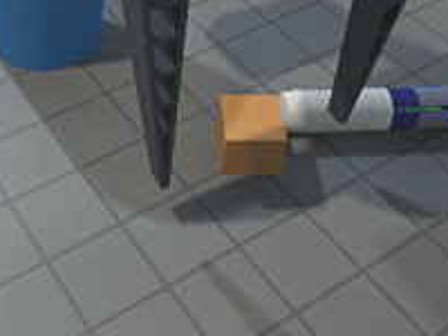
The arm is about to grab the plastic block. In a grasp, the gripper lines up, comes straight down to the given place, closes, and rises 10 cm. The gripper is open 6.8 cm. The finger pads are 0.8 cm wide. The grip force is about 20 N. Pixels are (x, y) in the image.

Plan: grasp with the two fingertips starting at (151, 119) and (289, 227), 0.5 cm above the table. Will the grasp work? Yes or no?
No
